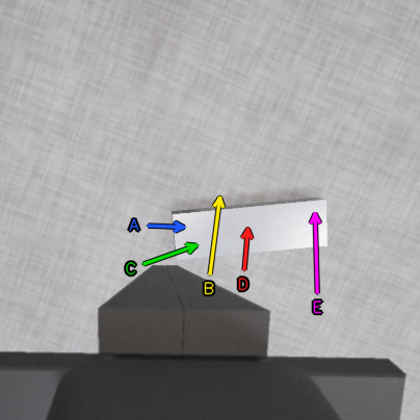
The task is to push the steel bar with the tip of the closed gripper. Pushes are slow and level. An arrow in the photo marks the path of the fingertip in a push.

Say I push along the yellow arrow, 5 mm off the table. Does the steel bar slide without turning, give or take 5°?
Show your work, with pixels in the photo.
The push goes from [210, 273] to [219, 197].
In the photo, it goes mostly up.
The center of mass is at [247, 228].
The push's line passes left of the center of mass.
Pushing up, left of the center of mass, turns it clockwise.
Answer: No.
